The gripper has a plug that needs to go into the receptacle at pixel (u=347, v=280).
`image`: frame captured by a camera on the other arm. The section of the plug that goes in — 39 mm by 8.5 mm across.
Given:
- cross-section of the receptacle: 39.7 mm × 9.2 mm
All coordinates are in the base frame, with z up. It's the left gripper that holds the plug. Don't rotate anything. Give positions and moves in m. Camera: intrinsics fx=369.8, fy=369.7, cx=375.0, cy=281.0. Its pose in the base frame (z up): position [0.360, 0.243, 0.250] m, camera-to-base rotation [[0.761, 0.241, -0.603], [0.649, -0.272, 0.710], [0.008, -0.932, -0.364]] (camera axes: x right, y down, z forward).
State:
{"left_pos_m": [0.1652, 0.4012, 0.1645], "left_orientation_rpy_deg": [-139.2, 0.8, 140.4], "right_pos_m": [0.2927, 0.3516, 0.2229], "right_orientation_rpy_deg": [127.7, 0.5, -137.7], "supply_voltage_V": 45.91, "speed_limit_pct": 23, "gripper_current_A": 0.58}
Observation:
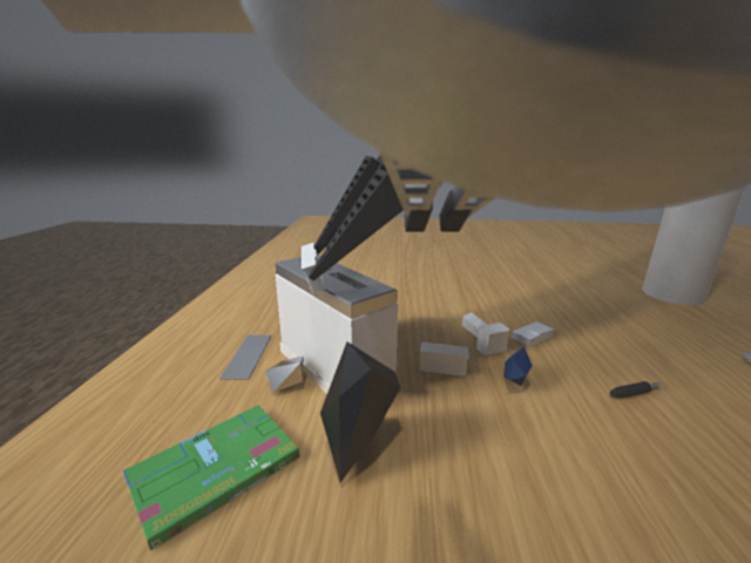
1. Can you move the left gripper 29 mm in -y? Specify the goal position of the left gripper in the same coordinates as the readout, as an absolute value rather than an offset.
[0.1652, 0.3722, 0.1645]
